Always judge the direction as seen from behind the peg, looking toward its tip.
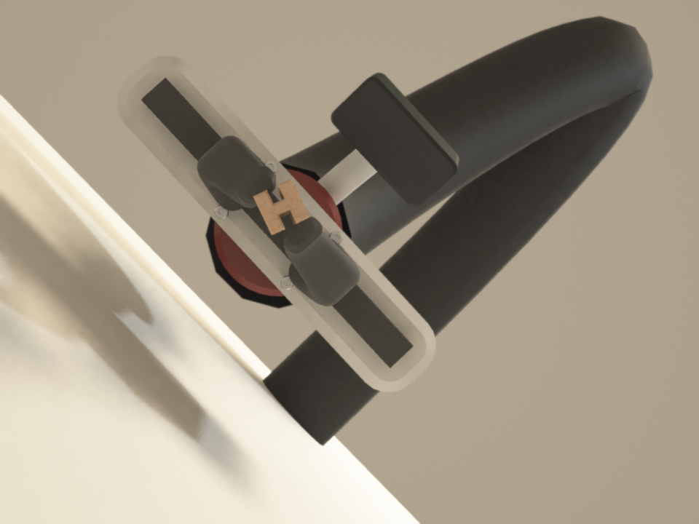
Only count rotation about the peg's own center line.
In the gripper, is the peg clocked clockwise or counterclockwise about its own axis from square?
counterclockwise
